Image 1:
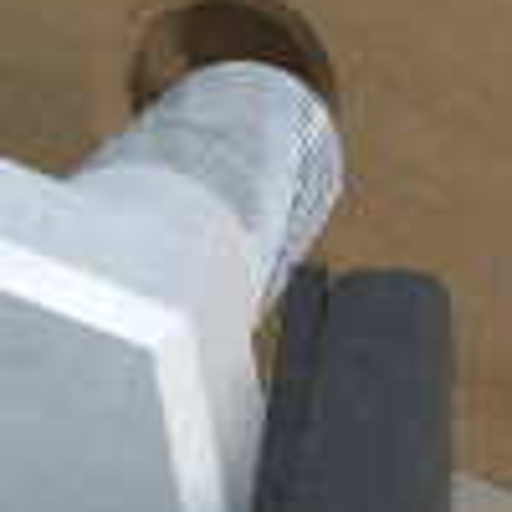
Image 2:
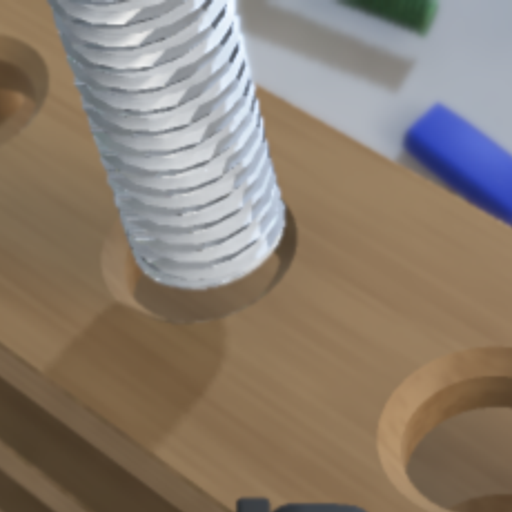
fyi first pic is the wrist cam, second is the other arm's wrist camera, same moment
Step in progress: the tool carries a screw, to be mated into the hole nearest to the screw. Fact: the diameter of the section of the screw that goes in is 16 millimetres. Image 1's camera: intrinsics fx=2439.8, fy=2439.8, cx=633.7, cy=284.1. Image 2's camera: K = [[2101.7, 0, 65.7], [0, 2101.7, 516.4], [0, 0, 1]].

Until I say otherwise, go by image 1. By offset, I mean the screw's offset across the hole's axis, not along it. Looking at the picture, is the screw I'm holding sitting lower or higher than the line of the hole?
lower

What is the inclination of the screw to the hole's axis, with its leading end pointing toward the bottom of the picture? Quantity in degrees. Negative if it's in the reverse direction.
0

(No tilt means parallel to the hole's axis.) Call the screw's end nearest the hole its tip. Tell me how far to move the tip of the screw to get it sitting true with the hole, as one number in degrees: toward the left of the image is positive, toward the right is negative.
2°

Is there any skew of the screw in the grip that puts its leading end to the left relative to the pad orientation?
no
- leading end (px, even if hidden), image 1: (245, 157)
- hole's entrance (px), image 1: (213, 103)
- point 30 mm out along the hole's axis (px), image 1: (141, 186)
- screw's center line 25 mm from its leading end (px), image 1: (179, 235)
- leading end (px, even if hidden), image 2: (207, 233)
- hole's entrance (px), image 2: (198, 247)
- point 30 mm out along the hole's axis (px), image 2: (143, 26)
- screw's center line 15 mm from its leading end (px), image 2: (176, 123)
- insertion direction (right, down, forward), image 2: [0.22, 0.57, 0.79]
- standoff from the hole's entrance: 6 mm
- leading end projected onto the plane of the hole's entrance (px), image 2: (218, 275)
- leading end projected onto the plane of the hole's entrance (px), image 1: (257, 140)
